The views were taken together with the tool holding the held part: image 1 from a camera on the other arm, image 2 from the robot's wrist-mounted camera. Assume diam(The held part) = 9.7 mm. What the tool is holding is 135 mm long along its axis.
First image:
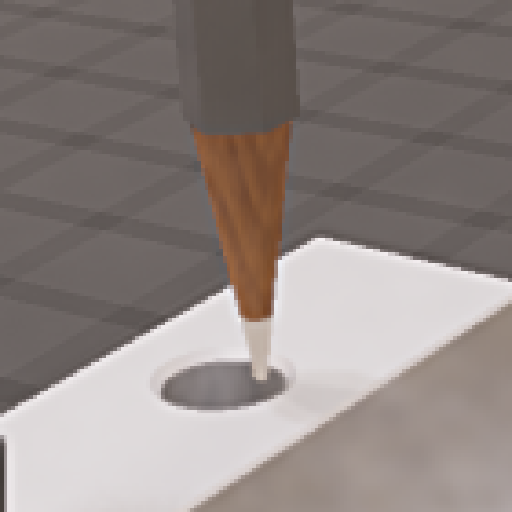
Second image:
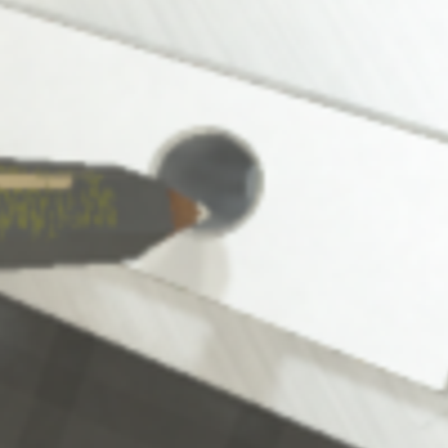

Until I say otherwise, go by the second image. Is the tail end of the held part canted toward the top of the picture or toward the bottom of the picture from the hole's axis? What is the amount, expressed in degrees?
0°
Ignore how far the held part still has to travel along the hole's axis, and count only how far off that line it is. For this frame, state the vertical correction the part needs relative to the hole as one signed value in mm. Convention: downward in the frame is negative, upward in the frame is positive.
+3 mm
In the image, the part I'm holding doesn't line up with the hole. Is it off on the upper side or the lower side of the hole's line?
lower
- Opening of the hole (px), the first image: (222, 378)
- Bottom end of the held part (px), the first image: (261, 378)
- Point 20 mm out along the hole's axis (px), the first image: (204, 154)
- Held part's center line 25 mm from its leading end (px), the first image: (239, 96)
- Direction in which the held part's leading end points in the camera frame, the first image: [0.07, 0.95, 0.29]
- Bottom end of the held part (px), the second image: (204, 213)
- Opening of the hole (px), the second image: (203, 182)
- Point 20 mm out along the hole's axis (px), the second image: (138, 179)
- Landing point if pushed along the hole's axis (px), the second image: (204, 213)
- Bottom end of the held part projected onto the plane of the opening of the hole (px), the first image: (261, 380)
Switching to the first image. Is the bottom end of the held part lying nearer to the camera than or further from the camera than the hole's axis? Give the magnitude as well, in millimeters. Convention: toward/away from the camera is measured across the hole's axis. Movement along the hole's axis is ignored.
Nearer, 1 mm
